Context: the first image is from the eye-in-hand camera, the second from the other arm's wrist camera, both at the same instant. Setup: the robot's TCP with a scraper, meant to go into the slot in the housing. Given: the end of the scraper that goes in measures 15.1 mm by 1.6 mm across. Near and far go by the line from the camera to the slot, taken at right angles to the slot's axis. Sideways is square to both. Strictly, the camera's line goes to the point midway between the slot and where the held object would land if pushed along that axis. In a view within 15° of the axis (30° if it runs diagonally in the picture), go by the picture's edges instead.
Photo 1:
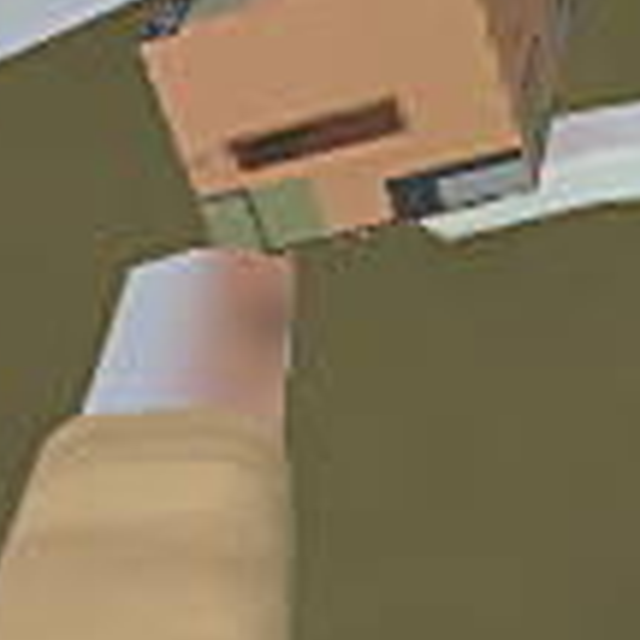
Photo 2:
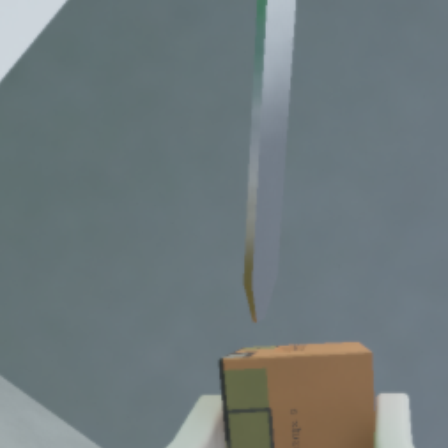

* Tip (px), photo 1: (217, 252)
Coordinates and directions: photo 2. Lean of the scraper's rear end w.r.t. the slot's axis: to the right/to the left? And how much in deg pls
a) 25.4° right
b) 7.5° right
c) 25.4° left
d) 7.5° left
b
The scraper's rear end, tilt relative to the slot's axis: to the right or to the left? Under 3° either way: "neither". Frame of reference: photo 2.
Right
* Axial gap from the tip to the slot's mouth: 5.3 mm
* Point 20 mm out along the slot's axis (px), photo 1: (278, 232)
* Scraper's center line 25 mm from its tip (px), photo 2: (266, 184)
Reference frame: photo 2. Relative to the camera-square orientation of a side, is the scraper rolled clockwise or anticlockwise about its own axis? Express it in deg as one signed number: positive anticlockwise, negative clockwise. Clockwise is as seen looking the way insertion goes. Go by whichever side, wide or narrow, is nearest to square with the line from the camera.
-18.3
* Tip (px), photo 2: (259, 319)
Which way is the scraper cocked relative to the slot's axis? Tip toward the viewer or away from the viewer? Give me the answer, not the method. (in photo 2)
Away
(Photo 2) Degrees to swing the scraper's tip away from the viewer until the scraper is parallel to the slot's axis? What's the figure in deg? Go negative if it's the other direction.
-12.8
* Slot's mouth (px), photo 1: (315, 141)
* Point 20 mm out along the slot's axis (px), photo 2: (282, 234)
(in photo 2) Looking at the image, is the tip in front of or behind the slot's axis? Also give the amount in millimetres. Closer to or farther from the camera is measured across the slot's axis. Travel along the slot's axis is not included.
11.7 mm behind
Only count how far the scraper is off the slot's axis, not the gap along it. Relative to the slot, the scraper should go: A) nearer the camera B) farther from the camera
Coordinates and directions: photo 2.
A
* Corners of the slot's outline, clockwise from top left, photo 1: (229, 147), (394, 104), (404, 136), (240, 178)
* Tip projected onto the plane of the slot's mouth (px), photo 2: (261, 347)
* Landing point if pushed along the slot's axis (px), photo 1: (228, 229)
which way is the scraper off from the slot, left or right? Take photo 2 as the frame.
left
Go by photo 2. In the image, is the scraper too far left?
Yes
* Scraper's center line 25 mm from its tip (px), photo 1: (203, 322)
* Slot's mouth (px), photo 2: (290, 348)
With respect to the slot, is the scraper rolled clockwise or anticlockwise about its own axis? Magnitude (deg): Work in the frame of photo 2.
14.1° clockwise
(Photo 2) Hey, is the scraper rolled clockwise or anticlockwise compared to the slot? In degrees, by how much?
14.1° clockwise
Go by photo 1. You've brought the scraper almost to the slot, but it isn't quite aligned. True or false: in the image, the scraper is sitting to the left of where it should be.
True
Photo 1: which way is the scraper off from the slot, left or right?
left
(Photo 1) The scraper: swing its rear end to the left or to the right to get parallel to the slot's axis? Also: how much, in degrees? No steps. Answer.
3.5° left
